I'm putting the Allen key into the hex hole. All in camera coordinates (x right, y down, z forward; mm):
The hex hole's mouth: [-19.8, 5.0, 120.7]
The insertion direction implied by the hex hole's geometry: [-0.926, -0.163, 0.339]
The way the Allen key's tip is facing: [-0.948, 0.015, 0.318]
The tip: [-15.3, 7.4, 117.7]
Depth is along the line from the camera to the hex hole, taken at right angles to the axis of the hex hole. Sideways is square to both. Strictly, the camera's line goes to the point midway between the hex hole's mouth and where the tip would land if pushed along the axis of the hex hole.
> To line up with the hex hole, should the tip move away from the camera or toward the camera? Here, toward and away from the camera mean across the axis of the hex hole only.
away
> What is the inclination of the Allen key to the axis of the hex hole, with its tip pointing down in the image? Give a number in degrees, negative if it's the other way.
10.4
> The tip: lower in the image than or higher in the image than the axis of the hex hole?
lower
